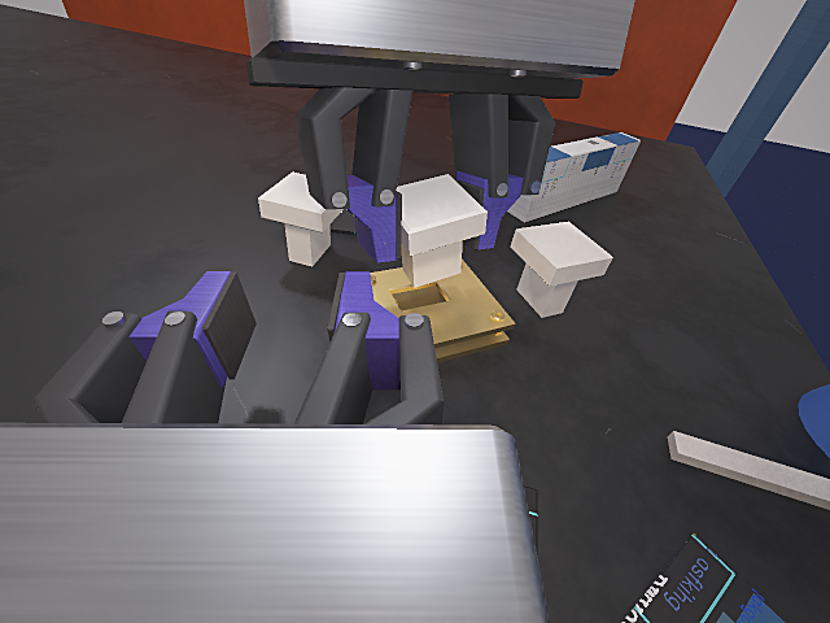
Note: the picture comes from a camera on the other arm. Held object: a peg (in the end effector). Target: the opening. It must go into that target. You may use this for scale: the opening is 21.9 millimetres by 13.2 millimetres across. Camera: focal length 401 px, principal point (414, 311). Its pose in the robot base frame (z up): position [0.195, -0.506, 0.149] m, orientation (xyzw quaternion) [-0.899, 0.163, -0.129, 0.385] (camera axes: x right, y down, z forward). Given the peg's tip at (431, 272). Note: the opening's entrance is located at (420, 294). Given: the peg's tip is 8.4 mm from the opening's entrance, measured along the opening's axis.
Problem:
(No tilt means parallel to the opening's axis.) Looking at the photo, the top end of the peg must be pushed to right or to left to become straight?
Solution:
right
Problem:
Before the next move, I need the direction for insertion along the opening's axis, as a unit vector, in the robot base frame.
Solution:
[0.00, 0.00, -1.00]
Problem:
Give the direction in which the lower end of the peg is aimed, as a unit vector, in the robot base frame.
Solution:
[0.16, 0.01, -0.99]
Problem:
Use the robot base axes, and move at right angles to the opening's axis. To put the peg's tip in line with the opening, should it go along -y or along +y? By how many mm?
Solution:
-y, 2.9 mm
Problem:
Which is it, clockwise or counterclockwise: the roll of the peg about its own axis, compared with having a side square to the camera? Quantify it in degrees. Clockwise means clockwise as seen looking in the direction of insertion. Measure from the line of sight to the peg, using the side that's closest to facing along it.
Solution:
Counterclockwise, 24°
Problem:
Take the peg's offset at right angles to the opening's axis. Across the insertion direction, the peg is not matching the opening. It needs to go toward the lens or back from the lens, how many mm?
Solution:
Toward the lens, 5.3 mm.
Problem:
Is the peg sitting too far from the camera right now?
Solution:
Yes
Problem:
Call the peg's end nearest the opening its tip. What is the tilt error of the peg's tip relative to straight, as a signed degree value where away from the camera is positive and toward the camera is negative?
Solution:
+5°
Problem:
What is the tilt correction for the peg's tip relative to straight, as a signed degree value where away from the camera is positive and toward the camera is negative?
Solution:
-5°
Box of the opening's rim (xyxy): [390, 280, 449, 309]
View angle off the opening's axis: 50°
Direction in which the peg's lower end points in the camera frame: [0.04, 0.69, 0.72]
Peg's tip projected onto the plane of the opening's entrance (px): (429, 287)
